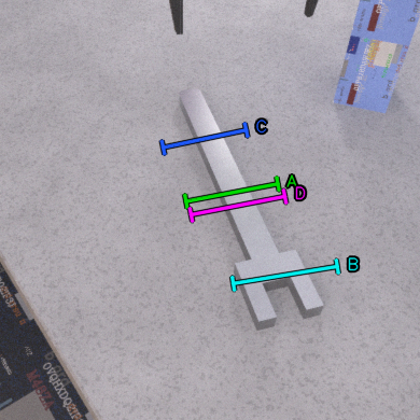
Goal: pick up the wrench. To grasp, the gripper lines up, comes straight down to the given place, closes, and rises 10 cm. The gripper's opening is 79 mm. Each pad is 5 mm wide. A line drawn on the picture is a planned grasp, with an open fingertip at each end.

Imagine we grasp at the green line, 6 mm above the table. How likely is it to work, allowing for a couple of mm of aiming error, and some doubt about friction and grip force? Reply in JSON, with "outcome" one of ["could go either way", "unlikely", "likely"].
{"outcome": "likely"}
